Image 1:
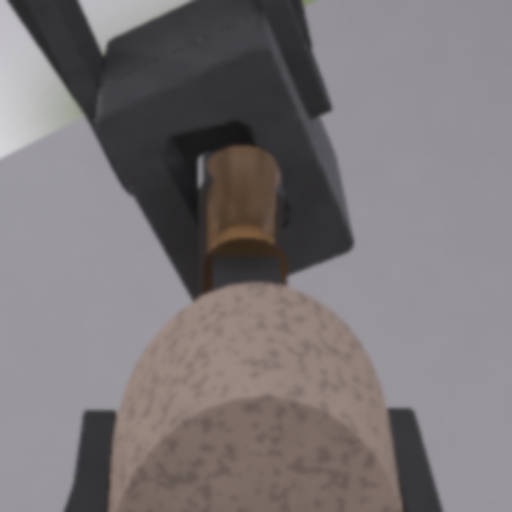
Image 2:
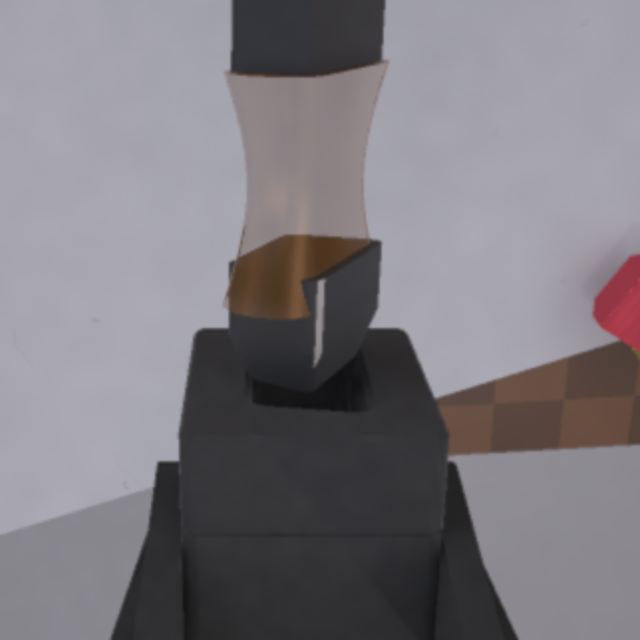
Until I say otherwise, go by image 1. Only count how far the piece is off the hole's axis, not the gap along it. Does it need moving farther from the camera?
No.

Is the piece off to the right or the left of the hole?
It's off to the right.

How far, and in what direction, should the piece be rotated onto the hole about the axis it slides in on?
25 degrees counterclockwise

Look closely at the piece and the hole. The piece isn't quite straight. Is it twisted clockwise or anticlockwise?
clockwise

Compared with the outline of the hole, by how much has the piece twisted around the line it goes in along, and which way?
Clockwise, 25°.
